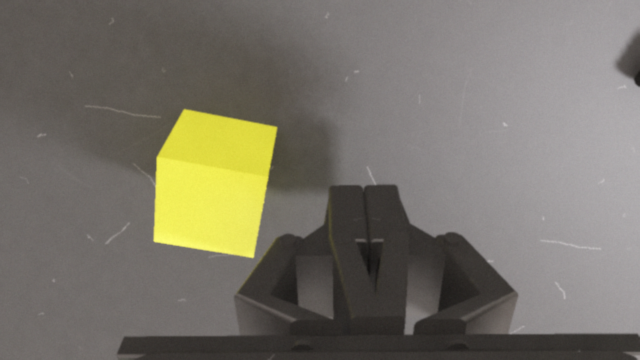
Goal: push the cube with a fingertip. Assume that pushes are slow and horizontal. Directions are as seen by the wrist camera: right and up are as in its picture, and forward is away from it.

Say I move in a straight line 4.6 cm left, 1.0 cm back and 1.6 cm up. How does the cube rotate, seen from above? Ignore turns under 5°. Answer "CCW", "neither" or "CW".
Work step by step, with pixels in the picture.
The push goes from (362, 217) to (218, 168).
In the picture, it goes mostly left.
The center of mass is at (217, 181). Projected to the push's height, it's at (215, 190).
The push's line passes above the center of mass.
Pushing left, above the center of mass, turns it counterclockwise.
Answer: CCW
